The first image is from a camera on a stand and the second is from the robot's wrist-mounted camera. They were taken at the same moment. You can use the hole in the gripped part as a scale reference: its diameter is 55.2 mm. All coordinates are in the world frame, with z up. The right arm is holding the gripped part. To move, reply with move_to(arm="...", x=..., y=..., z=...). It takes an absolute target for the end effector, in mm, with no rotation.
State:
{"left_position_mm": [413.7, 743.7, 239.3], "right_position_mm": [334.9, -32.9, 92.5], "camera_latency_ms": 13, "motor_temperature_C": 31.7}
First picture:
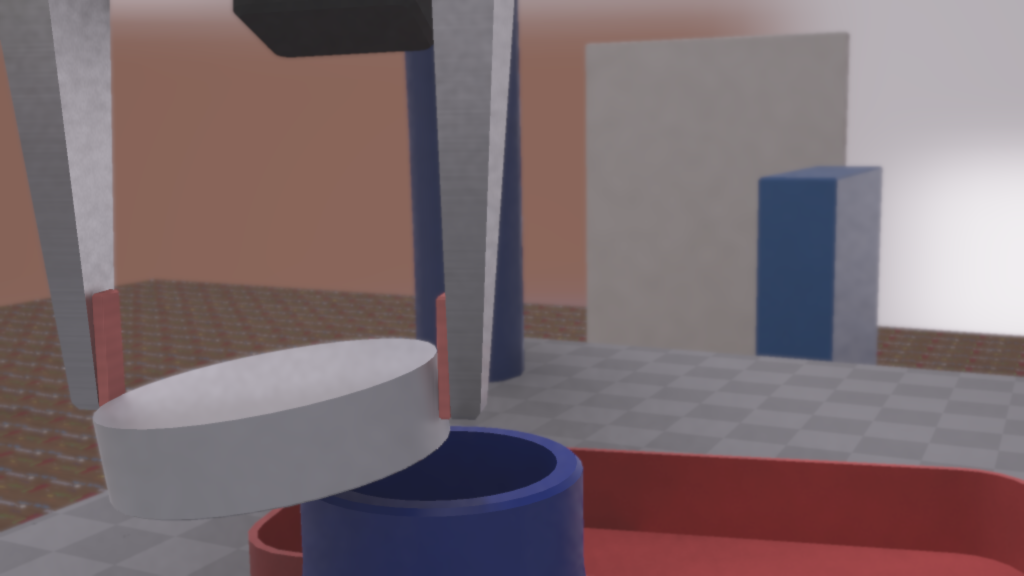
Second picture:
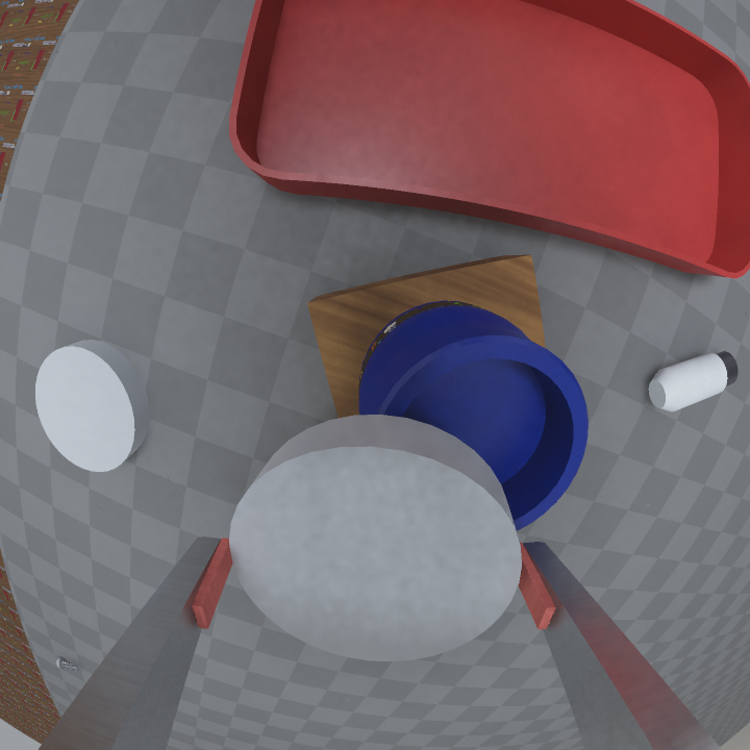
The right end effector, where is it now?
[334.9, -32.9, 92.5]
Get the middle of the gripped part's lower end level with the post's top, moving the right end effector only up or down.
move_to(arm="right", x=334.9, y=-32.9, z=86.9)
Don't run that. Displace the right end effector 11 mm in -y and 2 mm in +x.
move_to(arm="right", x=336.9, y=-43.9, z=92.5)
